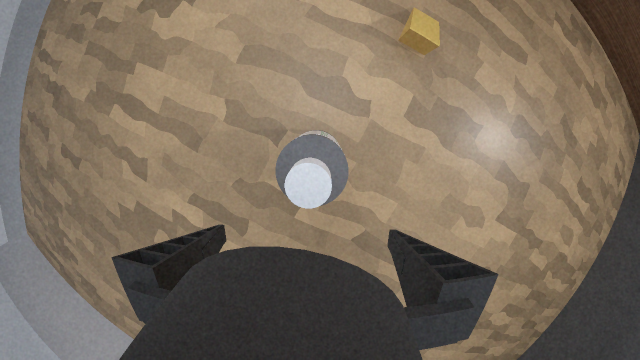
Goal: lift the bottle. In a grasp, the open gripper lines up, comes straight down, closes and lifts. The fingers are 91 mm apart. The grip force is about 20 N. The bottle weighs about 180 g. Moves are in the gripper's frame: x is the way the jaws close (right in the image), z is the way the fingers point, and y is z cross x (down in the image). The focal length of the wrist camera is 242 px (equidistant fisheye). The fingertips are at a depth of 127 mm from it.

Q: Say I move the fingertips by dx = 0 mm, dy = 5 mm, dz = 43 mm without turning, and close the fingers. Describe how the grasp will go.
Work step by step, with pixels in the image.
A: Open fingertips: (248, 212) and (373, 215)
Their height above the table: 107 mm
Way in: clear.
Between the pads: nothing. They close 7 mm to the side of it.
Answer: The fingers miss it, and close on air.

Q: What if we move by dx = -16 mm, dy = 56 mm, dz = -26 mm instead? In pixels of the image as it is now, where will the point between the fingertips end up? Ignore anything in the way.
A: (276, 339)

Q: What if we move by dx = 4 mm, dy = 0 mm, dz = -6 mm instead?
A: (311, 243)

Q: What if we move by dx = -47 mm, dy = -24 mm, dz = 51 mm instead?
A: (246, 171)

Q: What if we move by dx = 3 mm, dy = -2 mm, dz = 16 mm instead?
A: (312, 222)
